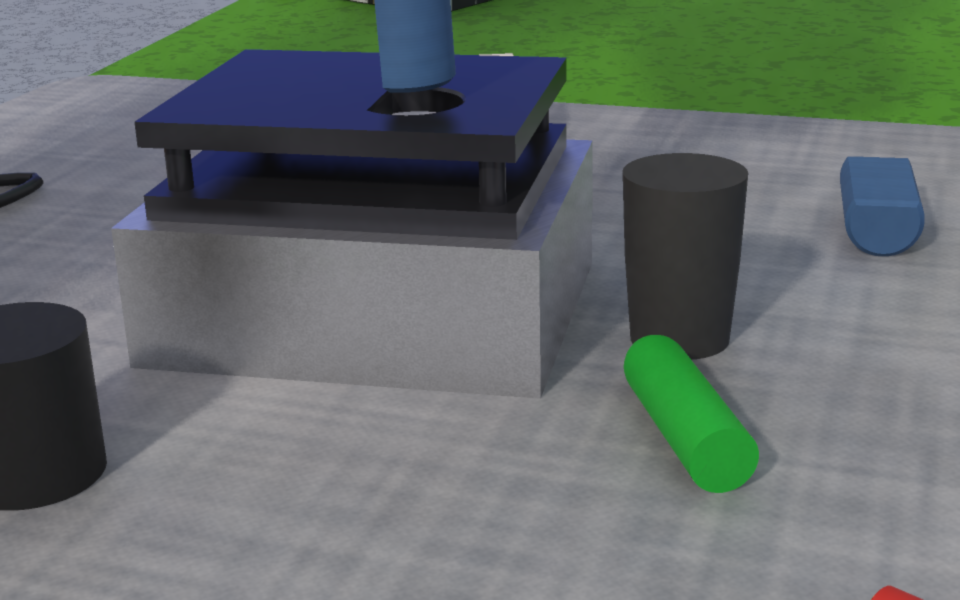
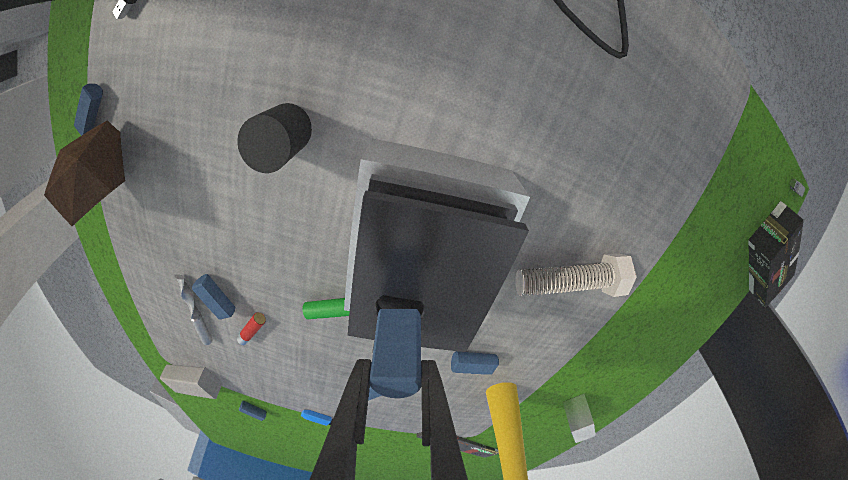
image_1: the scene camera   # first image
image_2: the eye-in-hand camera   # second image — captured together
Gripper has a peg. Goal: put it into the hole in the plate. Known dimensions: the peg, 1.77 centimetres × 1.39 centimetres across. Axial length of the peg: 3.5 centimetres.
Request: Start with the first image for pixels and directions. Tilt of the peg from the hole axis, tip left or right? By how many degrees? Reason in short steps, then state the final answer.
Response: Tip at [411, 82]
10 mm back along its center line: [406, 31]
If it were straight, that would be at [408, 31]
The difference has a component of 2.1 px left
At about 5.22 px/mm, that's 2.1 / 5.22 = 0.4 mm
Its tail end leans asin(0.4 / 10) = 2° that way, so its tip points right
Answer: right, 2 degrees
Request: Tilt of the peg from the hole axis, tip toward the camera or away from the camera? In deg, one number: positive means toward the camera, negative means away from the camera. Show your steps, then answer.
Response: Tip at [411, 82]
10 mm back along its center line: [406, 31]
If it were straight, that would be at [408, 31]
The difference has a component of 0.1 px away from the camera
At about 1.15 px/mm, that's 0.1 / 1.15 = 0.1 mm
Its tail end leans asin(0.1 / 10) = 1° that way, so its tip points toward the camera
Answer: 1
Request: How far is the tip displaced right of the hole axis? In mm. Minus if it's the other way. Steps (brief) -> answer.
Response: Tip at [411, 82], hole at [411, 100]
Gap along the axis ≈ 3.6 mm
Pushed straight in, it lands at [411, 100]
Its miss has a component of 0.1 px left
Scale that way ≈ 5.12 px/mm
Offset = 0.1 / 5.12 = 0.0 mm
Answer: 0.0
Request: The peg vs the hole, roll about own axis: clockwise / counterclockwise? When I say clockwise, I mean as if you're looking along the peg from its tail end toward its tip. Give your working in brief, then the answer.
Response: Across its tip, its midline runs from [381, 84] to [440, 80]
Matched to the hole, that would run from [382, 82] to [439, 81]
So it's rolled about 13° counterclockwise
Answer: counterclockwise
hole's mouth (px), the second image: [399, 309]
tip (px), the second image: [399, 315]
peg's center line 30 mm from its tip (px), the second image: [395, 376]
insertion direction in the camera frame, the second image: [-0.01, -0.56, 0.83]
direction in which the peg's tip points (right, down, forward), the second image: [-0.01, -0.53, 0.85]
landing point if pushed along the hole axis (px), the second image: [399, 309]
